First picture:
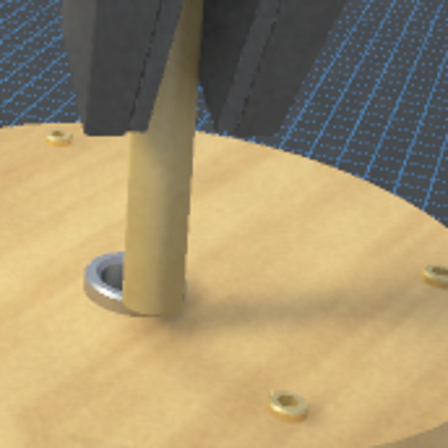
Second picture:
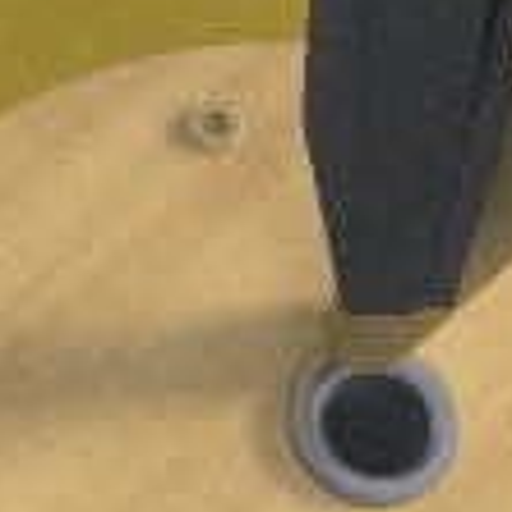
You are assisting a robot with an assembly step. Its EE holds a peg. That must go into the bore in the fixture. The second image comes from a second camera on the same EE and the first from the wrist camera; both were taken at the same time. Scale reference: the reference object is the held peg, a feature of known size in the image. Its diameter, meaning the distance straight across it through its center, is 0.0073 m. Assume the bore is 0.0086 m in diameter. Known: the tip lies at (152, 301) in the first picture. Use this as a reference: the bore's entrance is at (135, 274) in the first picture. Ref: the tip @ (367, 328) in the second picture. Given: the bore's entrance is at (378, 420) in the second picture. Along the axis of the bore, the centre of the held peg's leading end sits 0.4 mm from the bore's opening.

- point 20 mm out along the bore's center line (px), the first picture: (151, 131)
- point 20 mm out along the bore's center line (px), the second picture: (441, 338)
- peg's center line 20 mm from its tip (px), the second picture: (440, 255)
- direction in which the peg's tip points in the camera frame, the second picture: [-0.03, 0.29, 0.96]
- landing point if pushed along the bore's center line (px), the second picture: (366, 330)
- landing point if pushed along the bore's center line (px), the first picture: (152, 305)
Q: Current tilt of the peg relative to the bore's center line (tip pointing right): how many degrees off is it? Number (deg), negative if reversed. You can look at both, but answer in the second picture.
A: -2
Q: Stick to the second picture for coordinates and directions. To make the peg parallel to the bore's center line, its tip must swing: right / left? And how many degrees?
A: 2° right
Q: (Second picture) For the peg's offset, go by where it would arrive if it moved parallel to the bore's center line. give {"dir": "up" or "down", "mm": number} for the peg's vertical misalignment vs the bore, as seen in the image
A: {"dir": "up", "mm": 7.4}
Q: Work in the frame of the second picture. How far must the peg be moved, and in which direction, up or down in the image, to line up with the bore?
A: 7.4 mm down
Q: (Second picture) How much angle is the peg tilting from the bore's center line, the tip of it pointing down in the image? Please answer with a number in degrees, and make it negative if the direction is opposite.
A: -4
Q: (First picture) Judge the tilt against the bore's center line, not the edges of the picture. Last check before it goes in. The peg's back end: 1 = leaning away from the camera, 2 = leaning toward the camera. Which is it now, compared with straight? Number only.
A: 1
